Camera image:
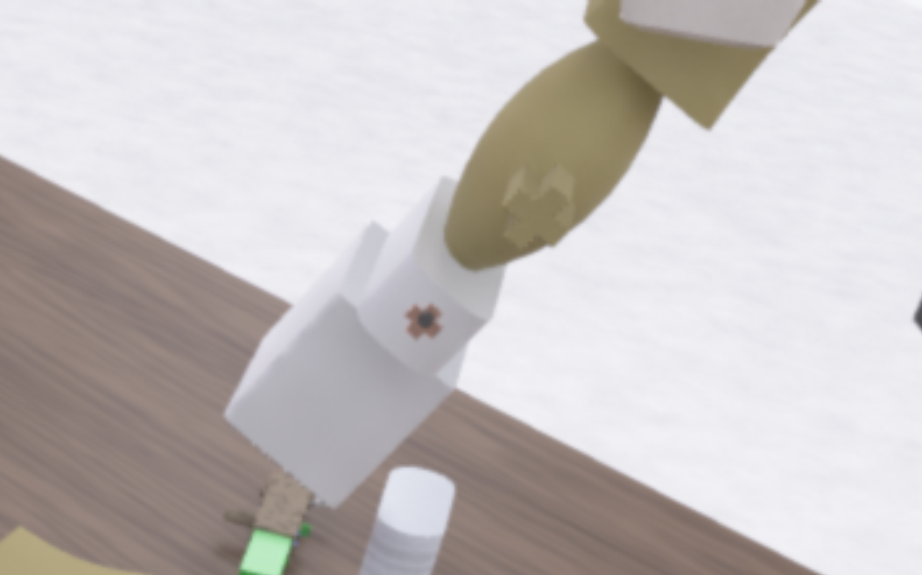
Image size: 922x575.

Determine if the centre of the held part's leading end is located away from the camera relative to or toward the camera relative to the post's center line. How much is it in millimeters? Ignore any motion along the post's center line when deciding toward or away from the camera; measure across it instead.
0.5 mm away

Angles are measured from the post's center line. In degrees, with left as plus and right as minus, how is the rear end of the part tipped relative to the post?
-27°

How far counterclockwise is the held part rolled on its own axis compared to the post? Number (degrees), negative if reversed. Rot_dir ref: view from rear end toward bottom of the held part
0

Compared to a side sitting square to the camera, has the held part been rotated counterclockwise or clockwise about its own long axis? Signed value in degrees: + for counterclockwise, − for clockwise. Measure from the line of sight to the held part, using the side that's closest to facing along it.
8
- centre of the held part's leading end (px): (297, 420)
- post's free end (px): (417, 500)
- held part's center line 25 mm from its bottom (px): (427, 283)
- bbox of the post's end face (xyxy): [378, 467, 454, 535]
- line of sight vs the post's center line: 67°
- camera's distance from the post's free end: 29.4 cm
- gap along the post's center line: 6.8 mm
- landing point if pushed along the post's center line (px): (284, 466)
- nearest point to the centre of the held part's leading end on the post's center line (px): (431, 454)
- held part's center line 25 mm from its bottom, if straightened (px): (345, 242)
